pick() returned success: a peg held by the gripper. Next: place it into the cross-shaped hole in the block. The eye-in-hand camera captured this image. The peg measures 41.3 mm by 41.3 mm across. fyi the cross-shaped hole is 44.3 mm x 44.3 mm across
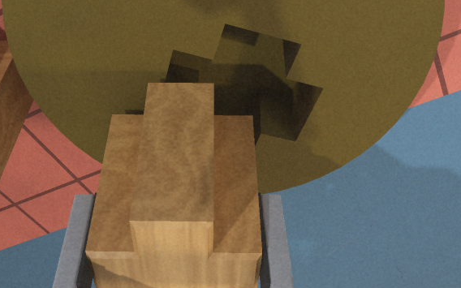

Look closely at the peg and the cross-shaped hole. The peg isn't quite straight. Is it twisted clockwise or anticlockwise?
anticlockwise
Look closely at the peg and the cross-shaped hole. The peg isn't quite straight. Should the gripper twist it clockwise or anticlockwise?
clockwise
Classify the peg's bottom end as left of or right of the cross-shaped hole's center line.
Left
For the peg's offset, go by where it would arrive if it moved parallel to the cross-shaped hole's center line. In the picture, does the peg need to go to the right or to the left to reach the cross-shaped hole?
It needs to go to the right.
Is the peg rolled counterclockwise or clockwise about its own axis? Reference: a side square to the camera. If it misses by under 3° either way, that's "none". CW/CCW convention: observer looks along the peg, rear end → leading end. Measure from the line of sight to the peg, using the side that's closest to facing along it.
Counterclockwise
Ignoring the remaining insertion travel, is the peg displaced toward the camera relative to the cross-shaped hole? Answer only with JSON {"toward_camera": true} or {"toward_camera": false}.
{"toward_camera": false}
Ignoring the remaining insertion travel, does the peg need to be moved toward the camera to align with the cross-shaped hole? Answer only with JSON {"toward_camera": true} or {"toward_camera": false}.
{"toward_camera": true}
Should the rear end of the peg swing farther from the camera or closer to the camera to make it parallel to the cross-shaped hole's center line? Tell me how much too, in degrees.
Closer, 1°
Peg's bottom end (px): [183, 135]
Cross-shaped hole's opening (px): [238, 98]
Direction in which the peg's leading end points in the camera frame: [0.01, -0.75, 0.66]
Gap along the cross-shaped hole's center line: 3.7 mm
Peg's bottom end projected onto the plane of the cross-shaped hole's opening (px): [184, 127]
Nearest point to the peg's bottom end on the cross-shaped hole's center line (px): [238, 106]
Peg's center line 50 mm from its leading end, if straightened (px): [167, 270]
